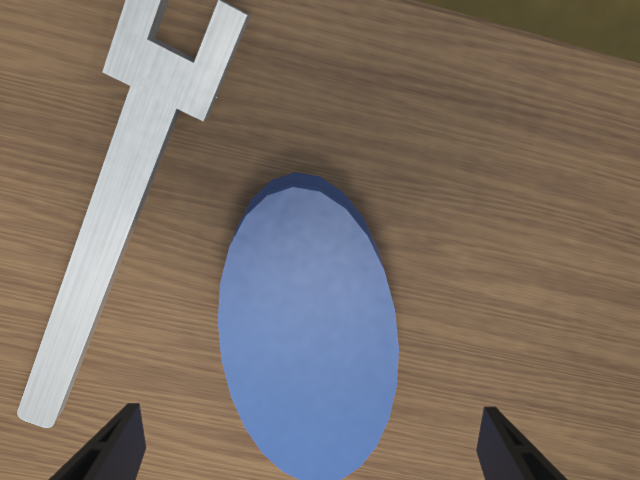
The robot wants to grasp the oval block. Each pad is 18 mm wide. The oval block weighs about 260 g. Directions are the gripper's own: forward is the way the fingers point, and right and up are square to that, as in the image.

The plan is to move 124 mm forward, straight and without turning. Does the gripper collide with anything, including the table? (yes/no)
yes

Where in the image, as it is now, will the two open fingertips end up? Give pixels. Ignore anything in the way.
[215, 257] and [412, 259]

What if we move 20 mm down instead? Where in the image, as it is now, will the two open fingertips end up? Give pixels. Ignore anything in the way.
[150, 474] and [471, 476]

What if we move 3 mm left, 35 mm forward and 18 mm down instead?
[167, 397] and [438, 399]
